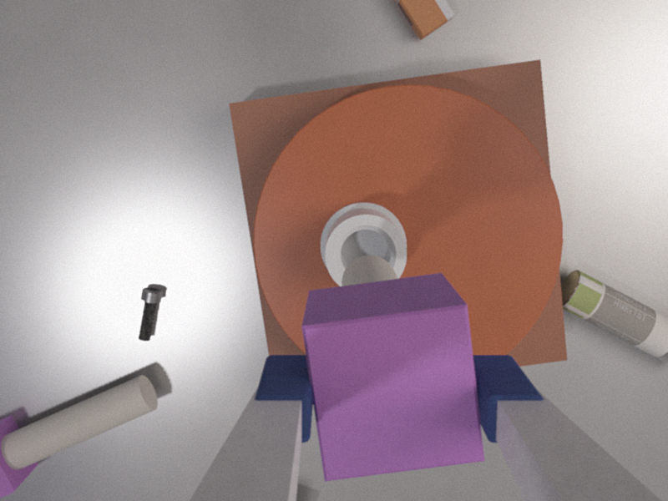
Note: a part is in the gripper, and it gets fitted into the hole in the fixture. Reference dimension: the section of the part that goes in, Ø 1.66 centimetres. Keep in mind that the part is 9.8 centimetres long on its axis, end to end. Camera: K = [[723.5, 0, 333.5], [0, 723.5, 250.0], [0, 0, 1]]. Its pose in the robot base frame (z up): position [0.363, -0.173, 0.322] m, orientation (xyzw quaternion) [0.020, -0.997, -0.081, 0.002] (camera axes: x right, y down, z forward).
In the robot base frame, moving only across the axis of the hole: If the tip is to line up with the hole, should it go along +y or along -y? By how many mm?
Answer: -y, 2.0 mm
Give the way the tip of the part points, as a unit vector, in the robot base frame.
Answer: [-0.01, 0.02, -1.00]
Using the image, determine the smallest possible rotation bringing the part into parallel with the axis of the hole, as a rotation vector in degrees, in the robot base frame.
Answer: [-1, 0, 0]
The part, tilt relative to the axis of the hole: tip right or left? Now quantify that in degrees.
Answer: 0°
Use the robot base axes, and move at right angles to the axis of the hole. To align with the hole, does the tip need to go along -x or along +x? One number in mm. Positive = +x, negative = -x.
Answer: -0.5
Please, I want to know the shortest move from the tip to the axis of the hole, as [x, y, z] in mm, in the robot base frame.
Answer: [-0.5, -2.0, 0.0]
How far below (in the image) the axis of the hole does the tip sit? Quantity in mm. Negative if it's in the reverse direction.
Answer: 2.0
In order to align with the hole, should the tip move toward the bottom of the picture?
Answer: no
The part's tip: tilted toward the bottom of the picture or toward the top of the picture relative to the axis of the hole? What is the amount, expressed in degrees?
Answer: down, 1°
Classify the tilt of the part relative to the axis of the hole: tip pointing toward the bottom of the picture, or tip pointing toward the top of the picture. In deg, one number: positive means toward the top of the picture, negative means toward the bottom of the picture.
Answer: -1
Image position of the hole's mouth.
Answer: (365, 255)
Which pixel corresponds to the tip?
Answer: (369, 282)
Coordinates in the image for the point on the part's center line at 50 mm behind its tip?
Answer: (378, 323)
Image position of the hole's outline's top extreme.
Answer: (366, 230)
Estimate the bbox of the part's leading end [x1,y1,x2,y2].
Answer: [341, 255, 397, 309]
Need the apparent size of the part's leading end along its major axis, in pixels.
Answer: 55 px
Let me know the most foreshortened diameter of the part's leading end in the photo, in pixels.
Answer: 54 px
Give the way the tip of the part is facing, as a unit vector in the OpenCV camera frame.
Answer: [0.01, -0.14, 0.99]
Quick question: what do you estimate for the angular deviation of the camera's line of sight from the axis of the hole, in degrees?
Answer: 10°
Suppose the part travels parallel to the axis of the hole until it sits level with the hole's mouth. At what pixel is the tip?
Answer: (364, 260)
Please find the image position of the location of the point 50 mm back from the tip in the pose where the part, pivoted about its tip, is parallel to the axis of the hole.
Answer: (379, 327)
